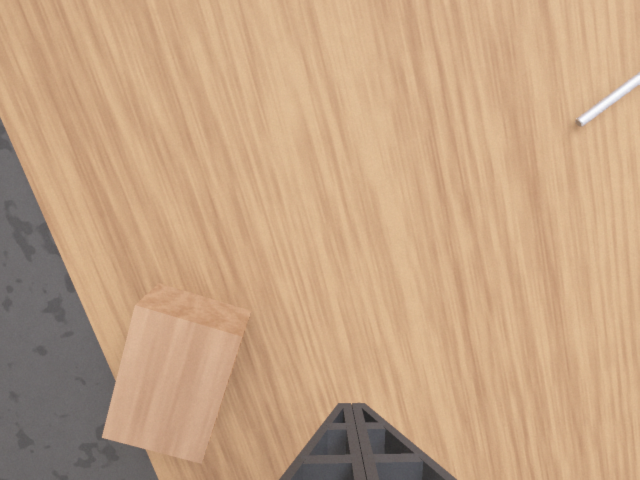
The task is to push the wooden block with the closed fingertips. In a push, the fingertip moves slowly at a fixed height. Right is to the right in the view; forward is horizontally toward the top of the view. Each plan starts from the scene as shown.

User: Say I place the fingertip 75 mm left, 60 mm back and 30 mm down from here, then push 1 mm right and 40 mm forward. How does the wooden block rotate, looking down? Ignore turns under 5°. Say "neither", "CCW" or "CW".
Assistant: CW

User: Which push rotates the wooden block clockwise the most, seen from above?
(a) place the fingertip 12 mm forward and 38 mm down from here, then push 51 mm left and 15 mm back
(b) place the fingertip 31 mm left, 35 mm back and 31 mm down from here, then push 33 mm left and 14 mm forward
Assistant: (b)

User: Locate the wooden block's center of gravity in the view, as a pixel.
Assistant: (179, 371)

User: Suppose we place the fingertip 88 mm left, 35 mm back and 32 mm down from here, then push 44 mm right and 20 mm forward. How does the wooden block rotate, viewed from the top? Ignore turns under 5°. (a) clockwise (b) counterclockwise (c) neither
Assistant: b

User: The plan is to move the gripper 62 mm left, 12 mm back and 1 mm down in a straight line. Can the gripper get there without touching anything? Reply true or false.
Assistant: true

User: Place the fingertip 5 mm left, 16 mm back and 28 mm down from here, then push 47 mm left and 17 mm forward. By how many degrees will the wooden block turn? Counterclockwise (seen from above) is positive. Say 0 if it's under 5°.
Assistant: 29

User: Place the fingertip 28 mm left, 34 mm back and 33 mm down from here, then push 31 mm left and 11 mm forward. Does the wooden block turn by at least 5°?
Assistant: Yes.

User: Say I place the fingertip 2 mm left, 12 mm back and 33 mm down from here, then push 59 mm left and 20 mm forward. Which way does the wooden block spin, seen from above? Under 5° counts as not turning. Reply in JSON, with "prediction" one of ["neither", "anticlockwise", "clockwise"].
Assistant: {"prediction": "anticlockwise"}

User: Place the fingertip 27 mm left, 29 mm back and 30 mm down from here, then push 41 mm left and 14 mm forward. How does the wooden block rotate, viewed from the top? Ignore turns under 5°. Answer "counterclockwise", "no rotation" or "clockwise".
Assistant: clockwise

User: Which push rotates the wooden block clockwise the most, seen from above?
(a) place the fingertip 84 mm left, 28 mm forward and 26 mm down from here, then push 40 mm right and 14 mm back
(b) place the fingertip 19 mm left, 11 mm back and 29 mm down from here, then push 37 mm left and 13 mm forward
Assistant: (a)

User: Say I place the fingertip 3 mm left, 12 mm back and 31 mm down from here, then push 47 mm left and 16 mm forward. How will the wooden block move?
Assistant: It slides, and turns counterclockwise by about 35° (seen from above).
